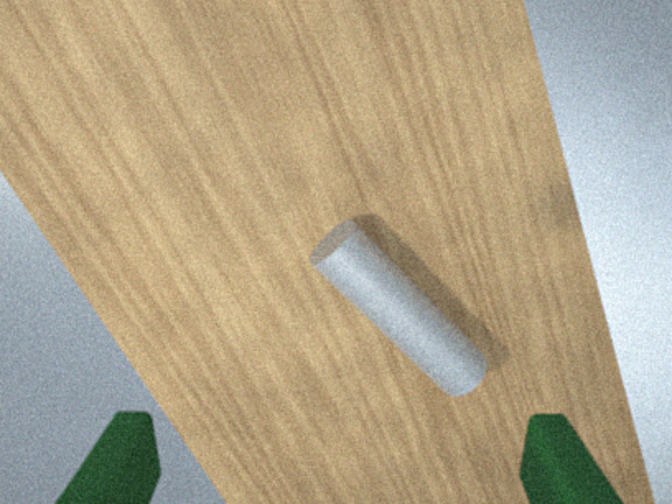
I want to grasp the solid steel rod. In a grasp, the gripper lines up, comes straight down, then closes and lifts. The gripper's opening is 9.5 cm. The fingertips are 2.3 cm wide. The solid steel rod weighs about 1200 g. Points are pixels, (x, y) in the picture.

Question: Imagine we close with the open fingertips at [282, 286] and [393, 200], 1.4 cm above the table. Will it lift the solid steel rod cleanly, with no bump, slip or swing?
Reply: No.
